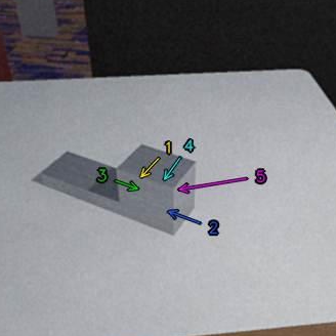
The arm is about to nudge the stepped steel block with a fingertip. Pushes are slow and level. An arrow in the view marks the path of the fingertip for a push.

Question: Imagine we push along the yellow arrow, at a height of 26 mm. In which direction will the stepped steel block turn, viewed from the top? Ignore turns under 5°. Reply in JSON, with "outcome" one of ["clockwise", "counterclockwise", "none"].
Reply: {"outcome": "none"}
